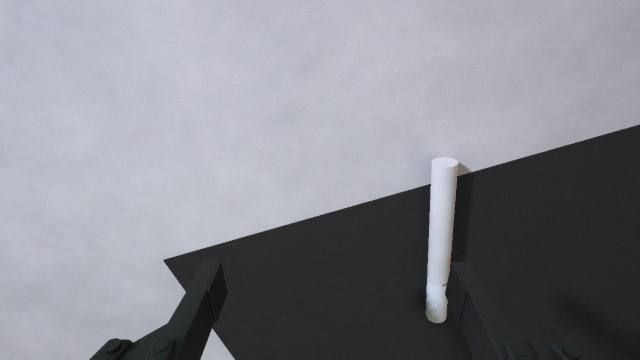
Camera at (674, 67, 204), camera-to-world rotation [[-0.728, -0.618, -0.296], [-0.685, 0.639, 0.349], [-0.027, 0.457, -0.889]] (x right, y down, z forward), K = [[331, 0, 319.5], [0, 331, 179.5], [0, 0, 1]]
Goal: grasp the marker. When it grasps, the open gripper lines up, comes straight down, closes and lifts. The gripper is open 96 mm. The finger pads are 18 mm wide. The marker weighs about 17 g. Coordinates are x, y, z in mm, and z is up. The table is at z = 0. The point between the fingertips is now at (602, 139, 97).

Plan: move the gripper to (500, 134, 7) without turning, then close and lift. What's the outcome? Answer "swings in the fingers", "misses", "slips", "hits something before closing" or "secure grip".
secure grip

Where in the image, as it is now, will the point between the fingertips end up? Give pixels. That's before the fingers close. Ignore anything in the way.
(432, 260)
